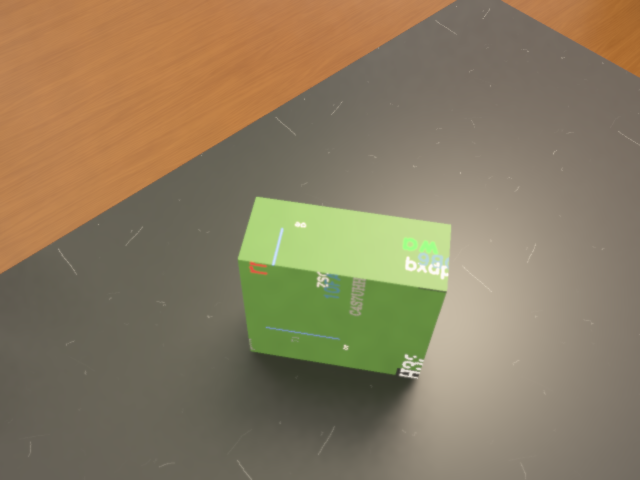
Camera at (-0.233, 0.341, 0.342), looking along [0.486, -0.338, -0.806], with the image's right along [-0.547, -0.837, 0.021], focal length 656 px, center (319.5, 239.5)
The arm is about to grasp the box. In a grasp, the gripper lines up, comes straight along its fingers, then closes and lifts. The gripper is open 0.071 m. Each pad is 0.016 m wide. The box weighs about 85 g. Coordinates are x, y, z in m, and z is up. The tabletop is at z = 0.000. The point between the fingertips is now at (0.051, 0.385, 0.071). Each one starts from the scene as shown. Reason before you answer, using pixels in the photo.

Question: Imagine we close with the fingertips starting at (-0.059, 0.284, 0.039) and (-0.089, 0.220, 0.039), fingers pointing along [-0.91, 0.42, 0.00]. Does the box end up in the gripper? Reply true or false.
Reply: Open fingertips: (218, 307) and (350, 292)
Their height above the table: 0.039 m
Way in: a finger hits the box at (345, 279).
Answer: false

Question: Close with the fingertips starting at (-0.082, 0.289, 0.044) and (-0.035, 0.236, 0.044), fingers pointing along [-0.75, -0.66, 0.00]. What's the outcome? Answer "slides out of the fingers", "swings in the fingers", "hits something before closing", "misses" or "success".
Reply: Open fingertips: (230, 340) and (273, 232)
Their height above the table: 0.044 m
Way in: clear.
The fingers overlap it by 0.002 m from their tips.
They meet a corner or a slope.
That's too steep for friction to hold.
Answer: slides out of the fingers

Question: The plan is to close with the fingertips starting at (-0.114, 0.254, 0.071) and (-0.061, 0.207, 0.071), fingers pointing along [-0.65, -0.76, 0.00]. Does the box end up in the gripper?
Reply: Open fingertips: (325, 329) and (342, 211)
Their height above the table: 0.071 m
Way in: clear.
The fingers overlap it by 0.044 m from their tips.
Width at the pads: 0.038 m
Once gripped, the pads press on it head-on.
Weight: about 85 g
Center of mass: (342, 293)
The pads can hold that.
Answer: Yes.

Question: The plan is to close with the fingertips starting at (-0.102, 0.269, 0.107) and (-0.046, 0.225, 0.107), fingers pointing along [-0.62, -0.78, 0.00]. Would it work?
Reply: Open fingertips: (281, 283) and (299, 160)
Their height above the table: 0.107 m
Way in: clear.
Between the pads: nothing. They close 0.006 m to the side of it.
Answer: No

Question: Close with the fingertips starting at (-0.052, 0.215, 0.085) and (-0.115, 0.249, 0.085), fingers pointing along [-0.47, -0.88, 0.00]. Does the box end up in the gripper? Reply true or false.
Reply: Open fingertips: (322, 190) and (337, 310)
Their height above the table: 0.085 m
Way in: clear.
The fingers overlap it by 0.043 m from their tips.
Width at the pads: 0.044 m
Once gripped, the pads press on it head-on.
Weight: about 85 g
Center of mass: (342, 293)
The pads can hold that.
Answer: true
